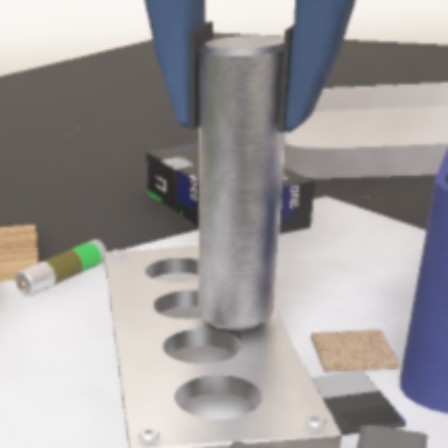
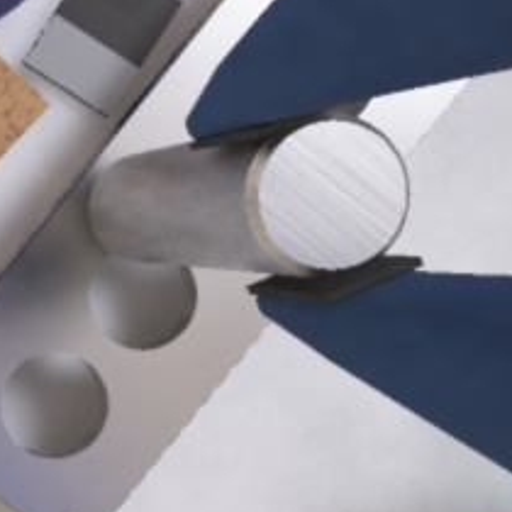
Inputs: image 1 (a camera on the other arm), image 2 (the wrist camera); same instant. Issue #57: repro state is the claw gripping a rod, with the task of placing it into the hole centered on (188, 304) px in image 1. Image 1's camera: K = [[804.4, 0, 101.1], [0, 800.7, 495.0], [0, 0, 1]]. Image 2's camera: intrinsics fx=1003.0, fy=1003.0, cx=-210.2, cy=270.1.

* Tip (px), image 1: (235, 314)
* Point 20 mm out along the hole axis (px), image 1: (188, 246)
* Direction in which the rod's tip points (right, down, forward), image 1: [0.06, 0.80, 0.60]
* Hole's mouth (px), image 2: (143, 296)
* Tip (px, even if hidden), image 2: (140, 208)
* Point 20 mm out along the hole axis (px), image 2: (178, 302)
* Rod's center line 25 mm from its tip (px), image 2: (186, 205)
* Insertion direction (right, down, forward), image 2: [0.00, -0.04, 1.00]
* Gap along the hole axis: 1.5 mm
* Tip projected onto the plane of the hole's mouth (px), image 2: (138, 208)
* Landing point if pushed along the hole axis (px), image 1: (235, 319)

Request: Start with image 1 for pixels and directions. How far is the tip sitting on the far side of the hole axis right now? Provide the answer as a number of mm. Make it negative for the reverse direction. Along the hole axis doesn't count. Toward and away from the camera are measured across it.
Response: -12.2

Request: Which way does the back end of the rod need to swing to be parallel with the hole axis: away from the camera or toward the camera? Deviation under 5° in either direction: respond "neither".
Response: neither
